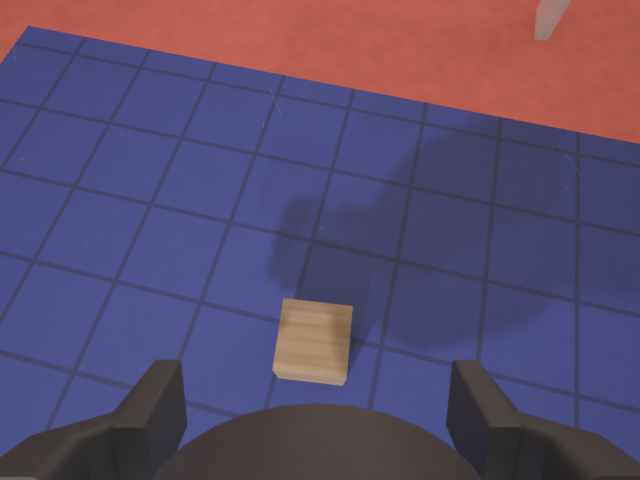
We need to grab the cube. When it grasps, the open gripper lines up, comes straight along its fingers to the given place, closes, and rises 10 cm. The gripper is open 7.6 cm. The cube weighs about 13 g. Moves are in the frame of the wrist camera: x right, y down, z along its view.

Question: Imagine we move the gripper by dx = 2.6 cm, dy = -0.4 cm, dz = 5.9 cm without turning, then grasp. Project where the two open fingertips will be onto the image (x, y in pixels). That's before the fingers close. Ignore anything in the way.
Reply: (290, 334) and (469, 334)

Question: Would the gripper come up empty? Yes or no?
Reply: Yes

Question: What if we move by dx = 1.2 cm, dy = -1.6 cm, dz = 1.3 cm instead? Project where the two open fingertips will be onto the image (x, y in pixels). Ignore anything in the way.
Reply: (235, 329) and (474, 329)

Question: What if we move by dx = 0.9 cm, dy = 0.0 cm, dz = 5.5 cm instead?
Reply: (247, 346) and (430, 346)

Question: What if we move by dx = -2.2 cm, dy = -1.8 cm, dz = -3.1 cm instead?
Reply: (38, 361) and (391, 361)

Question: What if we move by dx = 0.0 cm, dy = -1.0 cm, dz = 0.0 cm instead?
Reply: (185, 360) and (448, 360)

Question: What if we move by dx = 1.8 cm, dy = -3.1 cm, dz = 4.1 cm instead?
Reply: (265, 274) and (463, 274)
